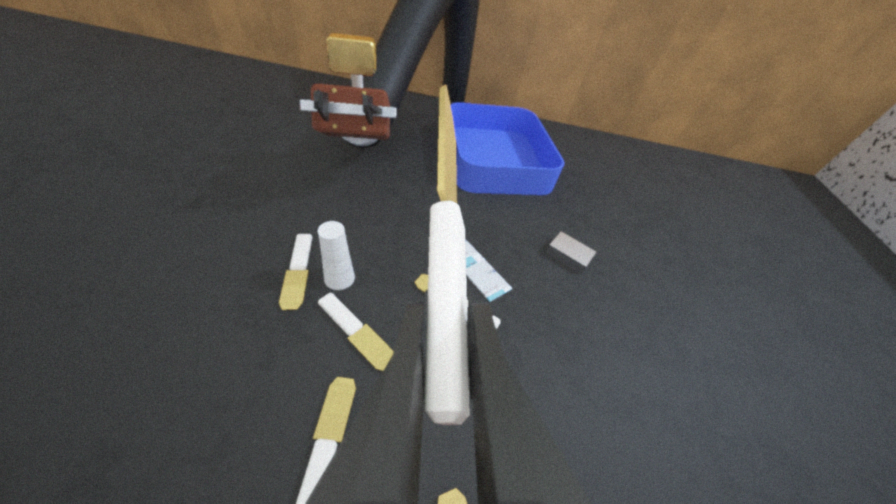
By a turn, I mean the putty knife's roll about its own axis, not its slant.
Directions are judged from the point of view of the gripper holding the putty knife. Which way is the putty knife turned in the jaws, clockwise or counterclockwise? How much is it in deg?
counterclockwise, 10.2°

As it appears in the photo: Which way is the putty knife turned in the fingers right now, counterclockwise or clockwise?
counterclockwise

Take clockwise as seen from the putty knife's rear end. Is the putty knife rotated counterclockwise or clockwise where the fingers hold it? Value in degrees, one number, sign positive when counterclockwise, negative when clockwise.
+10.2

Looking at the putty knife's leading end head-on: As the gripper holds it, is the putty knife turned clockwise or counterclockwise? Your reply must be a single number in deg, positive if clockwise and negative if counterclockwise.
+10.2
